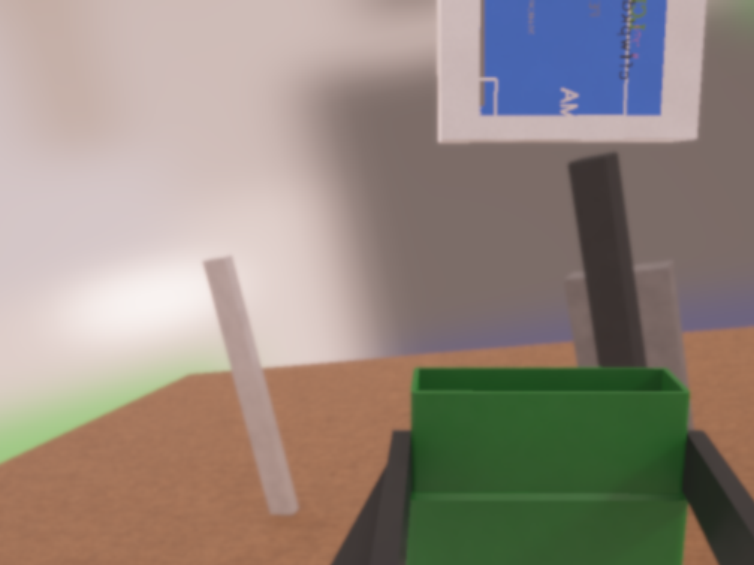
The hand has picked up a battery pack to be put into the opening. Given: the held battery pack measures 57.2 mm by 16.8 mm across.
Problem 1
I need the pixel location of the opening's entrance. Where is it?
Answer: (545, 379)

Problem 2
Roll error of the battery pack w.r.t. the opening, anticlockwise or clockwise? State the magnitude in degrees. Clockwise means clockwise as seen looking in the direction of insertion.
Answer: 3° anticlockwise

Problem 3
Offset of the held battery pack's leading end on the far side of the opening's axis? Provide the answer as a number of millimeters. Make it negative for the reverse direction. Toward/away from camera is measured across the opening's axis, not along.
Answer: 17.8

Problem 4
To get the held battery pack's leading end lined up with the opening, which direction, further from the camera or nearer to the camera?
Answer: Nearer

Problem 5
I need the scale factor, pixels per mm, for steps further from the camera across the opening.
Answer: 1.2

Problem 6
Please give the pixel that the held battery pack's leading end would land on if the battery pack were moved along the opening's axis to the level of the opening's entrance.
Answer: (554, 359)

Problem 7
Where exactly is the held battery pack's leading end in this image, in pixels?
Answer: (562, 140)

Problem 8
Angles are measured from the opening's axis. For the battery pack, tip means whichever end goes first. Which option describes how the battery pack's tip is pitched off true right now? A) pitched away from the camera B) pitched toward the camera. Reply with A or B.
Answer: B

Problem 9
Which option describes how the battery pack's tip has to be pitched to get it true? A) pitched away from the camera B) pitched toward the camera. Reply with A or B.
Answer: A

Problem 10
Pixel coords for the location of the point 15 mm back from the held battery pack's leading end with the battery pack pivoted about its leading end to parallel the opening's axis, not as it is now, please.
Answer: (565, 72)

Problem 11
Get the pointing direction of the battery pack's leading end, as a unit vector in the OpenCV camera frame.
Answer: [0.00, 0.97, 0.23]

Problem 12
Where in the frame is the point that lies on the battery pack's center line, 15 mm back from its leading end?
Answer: (564, 72)

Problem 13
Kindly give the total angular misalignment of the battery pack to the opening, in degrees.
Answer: 2
